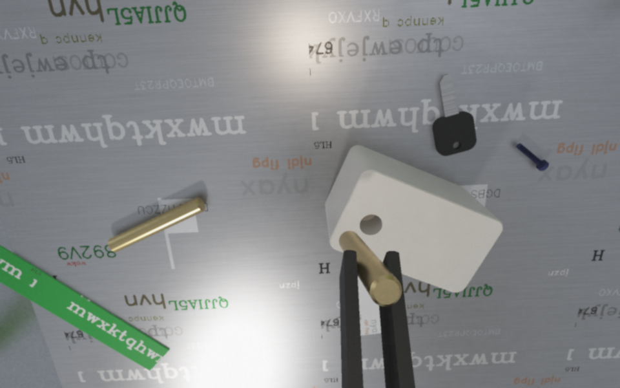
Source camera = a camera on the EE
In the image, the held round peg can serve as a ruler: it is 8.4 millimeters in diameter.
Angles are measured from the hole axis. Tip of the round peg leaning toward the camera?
No
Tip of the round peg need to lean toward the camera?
Yes
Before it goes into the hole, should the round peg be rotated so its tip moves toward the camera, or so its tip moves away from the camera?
It should be rotated so its tip moves toward the camera.
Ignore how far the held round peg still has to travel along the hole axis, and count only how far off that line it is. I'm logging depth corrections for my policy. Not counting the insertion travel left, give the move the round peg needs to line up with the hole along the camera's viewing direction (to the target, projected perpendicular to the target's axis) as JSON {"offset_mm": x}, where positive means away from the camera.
{"offset_mm": 3.9}
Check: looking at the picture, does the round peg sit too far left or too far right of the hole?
Too far left
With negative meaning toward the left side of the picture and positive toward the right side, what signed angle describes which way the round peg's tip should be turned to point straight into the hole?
+7°
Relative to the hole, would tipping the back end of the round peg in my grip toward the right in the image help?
No
